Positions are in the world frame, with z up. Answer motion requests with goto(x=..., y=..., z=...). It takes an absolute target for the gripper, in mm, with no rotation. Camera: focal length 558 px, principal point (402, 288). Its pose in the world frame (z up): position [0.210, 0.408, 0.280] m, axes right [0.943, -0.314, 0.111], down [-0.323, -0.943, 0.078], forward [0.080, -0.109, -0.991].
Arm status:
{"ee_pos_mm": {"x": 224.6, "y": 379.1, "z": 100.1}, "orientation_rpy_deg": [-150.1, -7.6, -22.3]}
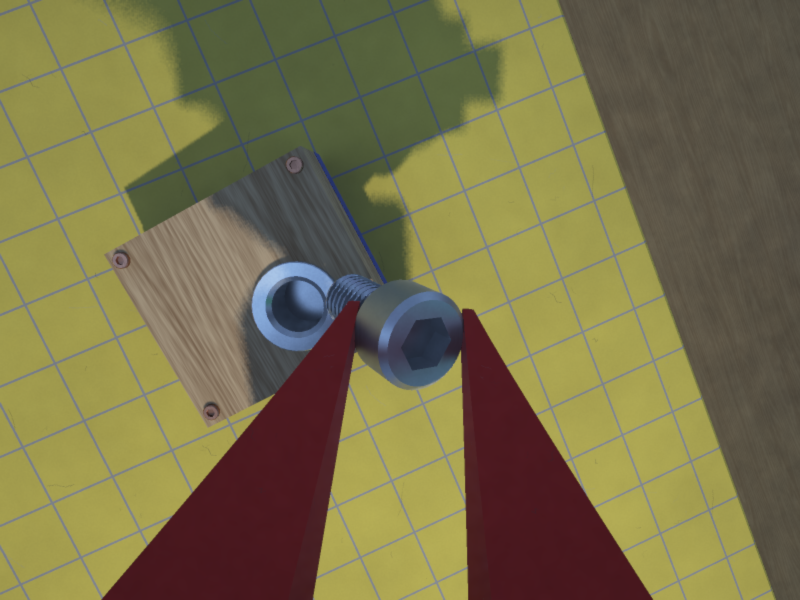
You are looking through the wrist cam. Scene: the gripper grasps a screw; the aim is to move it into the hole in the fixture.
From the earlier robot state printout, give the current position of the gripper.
{"x": 224.6, "y": 379.1, "z": 100.1}
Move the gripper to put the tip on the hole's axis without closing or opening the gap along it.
goto(x=201.3, y=380.6, z=96.5)
